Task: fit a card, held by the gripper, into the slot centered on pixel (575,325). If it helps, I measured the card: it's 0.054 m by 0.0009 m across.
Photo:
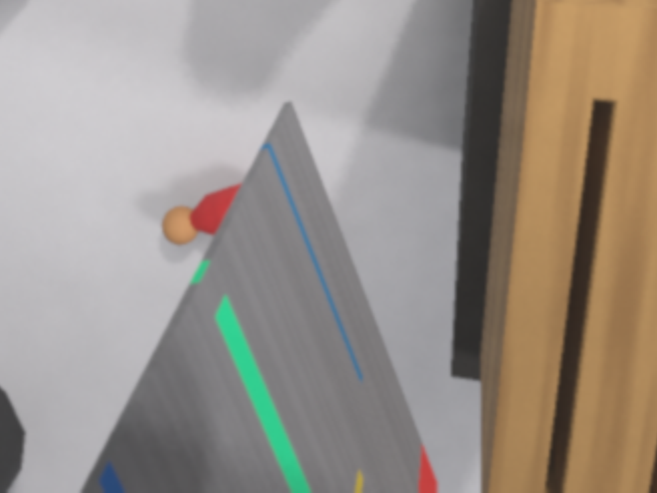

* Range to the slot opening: 10.5 cm
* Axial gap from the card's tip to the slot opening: 1.0 mm
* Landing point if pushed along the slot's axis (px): (367, 298)
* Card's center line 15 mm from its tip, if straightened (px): (346, 399)
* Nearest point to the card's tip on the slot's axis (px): (575, 331)
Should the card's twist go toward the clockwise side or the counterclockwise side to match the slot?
clockwise
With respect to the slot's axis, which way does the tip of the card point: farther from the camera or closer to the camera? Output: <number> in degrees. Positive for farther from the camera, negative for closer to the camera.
-1
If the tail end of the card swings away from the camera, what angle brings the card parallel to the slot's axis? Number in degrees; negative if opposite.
-1
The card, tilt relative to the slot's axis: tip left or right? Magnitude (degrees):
0°
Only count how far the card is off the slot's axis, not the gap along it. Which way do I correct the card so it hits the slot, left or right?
right
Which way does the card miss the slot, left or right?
left
